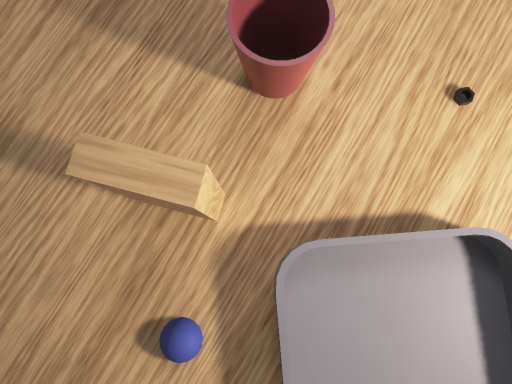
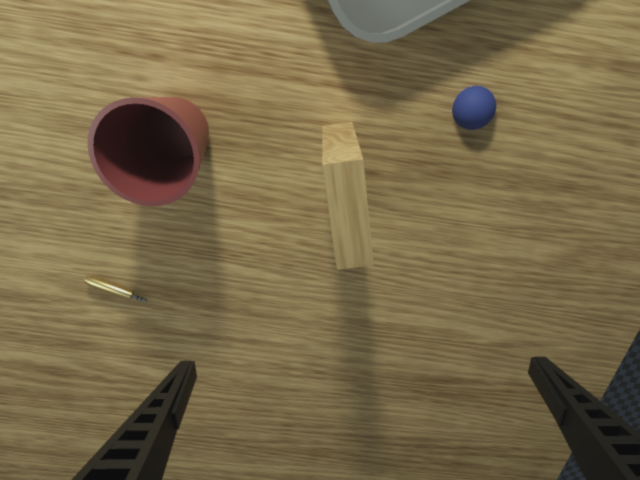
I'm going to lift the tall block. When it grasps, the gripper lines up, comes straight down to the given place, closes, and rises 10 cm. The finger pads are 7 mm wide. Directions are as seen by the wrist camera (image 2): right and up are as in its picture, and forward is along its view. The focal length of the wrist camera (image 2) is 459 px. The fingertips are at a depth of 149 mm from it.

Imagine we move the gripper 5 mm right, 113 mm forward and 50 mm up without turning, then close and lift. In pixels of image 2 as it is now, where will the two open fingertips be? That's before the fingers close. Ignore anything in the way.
[258, 225] and [447, 223]

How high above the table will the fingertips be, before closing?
115 mm

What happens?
The fingers miss it, and close on air.

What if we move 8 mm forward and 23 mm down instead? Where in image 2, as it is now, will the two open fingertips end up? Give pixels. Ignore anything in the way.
[202, 429] and [517, 426]
